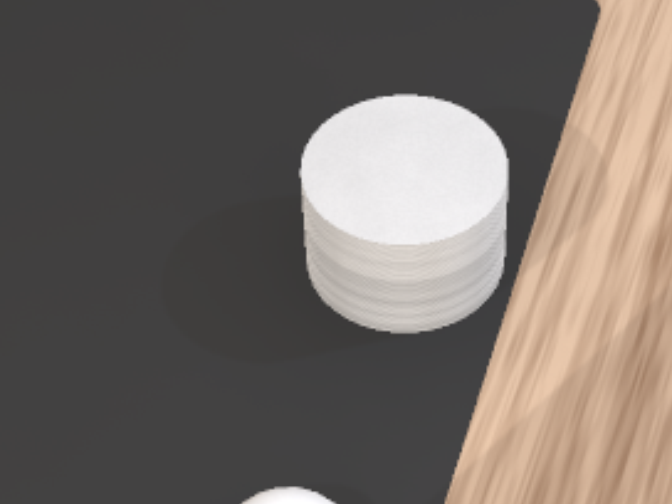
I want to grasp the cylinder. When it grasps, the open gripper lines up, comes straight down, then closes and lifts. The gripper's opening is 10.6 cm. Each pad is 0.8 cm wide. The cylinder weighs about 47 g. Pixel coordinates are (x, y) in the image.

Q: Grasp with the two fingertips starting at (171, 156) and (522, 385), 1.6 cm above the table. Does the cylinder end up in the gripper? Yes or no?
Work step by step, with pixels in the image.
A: Way in: clear.
The fingers overlap it by 1.5 cm from their tips.
They only catch its edge, so the first finger pushes it aside.
Answer: No
